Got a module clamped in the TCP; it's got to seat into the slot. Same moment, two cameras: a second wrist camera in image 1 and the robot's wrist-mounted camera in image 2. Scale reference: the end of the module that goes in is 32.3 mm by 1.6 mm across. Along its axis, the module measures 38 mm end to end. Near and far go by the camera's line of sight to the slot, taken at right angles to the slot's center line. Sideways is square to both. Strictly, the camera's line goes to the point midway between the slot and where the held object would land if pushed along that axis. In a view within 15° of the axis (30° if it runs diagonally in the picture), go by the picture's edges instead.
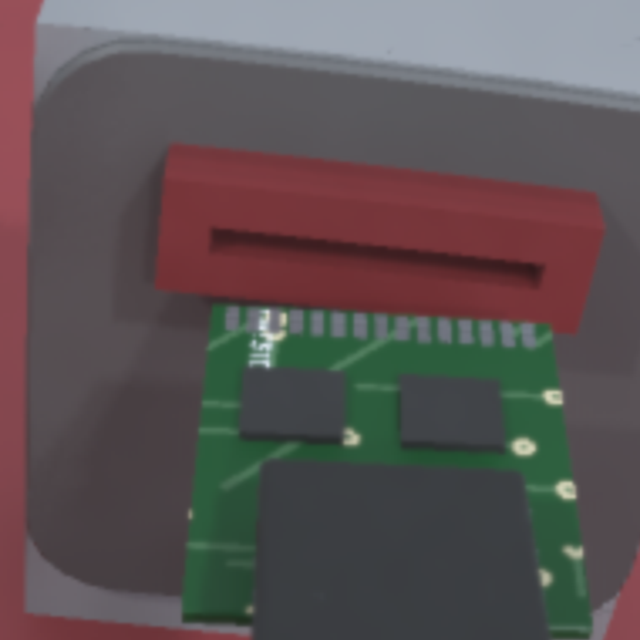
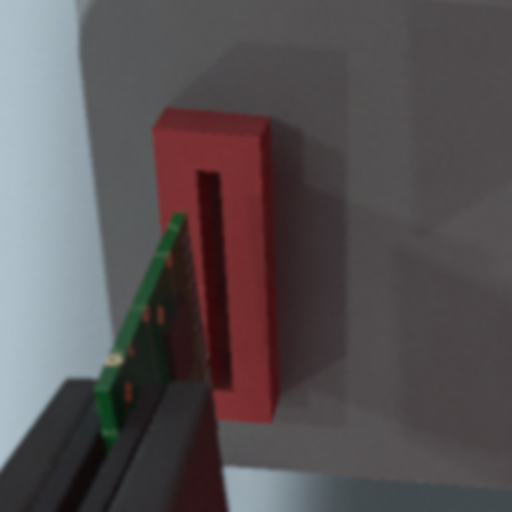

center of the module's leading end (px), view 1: (381, 319)
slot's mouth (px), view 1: (377, 258)
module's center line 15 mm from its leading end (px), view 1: (384, 425)
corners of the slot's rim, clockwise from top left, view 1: (211, 227), (545, 264), (539, 290), (208, 253)
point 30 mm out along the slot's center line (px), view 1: (384, 456)
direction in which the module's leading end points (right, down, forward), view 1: [-0.01, -0.66, 0.75]
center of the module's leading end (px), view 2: (197, 325)
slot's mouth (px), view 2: (215, 286)
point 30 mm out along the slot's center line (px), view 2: (159, 414)
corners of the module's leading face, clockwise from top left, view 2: (173, 211), (186, 211), (219, 427), (207, 427)
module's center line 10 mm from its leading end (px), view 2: (181, 368)
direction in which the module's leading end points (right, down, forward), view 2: [-0.03, -0.58, 0.81]
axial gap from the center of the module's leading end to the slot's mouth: 10.3 mm
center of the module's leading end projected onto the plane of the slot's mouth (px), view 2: (215, 285)
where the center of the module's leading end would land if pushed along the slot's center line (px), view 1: (379, 258)
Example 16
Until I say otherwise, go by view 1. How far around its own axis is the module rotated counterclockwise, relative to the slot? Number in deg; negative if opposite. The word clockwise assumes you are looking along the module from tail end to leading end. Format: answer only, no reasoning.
4
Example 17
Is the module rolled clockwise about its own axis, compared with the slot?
no
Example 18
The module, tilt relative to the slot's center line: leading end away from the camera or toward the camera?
toward
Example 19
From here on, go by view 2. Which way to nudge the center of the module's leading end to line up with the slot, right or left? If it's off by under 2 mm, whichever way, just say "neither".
neither
